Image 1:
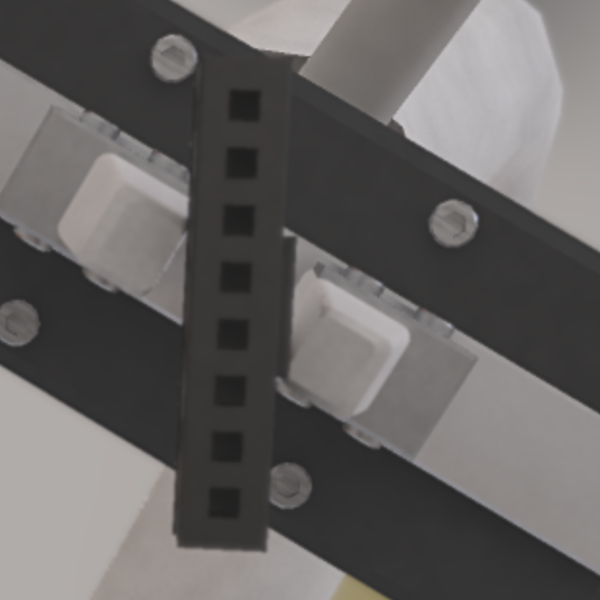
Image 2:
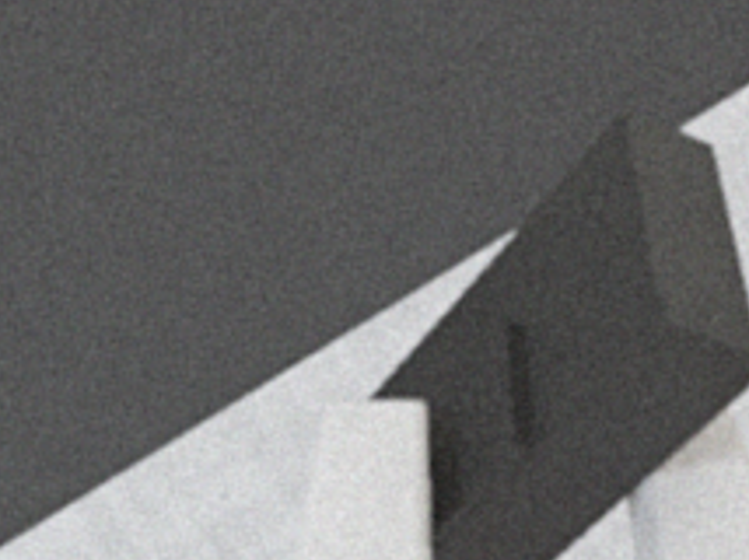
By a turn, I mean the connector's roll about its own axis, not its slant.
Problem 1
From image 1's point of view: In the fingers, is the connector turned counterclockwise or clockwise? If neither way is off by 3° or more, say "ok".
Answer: Counterclockwise

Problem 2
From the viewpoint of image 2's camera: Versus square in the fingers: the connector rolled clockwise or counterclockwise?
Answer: Clockwise

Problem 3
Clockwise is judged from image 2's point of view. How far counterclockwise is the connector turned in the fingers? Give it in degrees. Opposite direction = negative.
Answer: -29

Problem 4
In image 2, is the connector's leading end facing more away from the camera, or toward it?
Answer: Away
